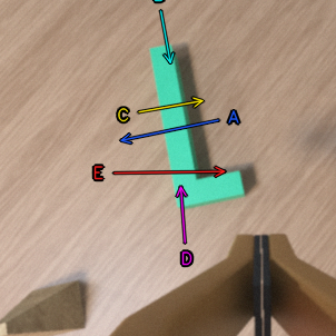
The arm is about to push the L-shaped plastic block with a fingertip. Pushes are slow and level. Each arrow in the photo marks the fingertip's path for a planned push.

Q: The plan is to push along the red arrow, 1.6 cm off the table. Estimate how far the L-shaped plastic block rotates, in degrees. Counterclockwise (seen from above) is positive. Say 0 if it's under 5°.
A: 35

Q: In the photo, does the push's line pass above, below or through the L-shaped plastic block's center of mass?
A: Below it

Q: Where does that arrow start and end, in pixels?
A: From [113, 173] to [224, 171]
